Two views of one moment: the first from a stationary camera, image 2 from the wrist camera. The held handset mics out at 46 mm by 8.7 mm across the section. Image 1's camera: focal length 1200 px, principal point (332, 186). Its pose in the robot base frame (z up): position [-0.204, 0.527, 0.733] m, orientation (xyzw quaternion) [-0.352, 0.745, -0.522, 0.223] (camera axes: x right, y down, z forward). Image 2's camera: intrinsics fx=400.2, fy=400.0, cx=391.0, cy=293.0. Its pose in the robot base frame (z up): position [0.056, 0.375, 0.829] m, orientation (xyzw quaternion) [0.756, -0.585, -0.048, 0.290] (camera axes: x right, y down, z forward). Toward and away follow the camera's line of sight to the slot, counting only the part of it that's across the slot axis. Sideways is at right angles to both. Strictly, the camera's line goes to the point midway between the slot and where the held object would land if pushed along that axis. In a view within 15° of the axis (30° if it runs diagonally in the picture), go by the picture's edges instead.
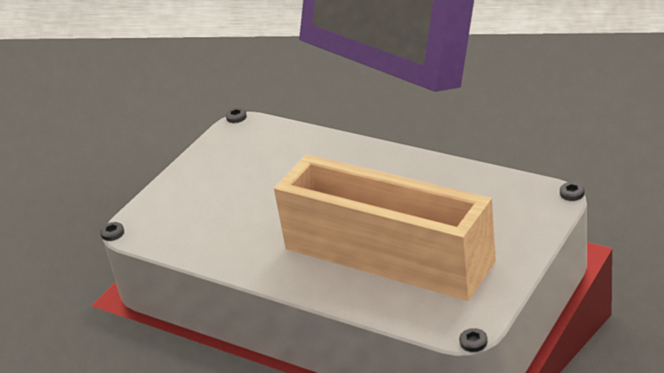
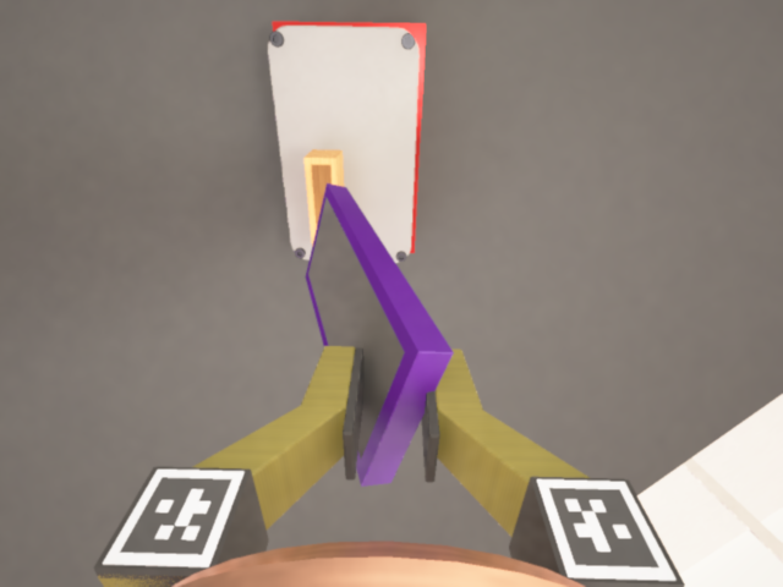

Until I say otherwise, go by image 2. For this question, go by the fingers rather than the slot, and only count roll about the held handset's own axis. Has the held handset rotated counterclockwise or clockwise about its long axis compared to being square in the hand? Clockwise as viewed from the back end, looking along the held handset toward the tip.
clockwise

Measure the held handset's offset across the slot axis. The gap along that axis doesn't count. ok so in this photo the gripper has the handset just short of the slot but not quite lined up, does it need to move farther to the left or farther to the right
farther to the left

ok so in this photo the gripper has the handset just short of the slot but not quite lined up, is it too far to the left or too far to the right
too far to the right

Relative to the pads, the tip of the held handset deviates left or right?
left

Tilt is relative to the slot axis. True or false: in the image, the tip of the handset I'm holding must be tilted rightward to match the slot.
True

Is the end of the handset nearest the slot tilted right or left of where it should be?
left

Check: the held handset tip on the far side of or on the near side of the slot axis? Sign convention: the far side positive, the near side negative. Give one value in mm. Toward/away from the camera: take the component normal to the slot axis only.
-4.1

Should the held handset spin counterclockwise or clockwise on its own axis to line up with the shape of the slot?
counterclockwise

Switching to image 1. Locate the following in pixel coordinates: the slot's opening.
(380, 193)

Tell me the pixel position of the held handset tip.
(376, 63)

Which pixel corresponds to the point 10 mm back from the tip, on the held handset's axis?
(381, 21)

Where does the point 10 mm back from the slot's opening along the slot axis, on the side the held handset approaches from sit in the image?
(375, 160)

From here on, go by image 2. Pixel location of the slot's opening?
(323, 210)

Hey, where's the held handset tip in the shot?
(324, 234)

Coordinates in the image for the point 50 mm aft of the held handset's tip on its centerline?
(349, 294)

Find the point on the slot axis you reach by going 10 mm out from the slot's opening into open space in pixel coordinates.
(320, 217)

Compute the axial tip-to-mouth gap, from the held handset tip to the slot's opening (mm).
33.6 mm

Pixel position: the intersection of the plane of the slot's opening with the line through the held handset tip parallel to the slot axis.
(336, 209)

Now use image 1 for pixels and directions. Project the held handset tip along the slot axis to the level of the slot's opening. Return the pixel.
(390, 177)

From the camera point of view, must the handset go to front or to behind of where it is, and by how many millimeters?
To front, 6.2 mm
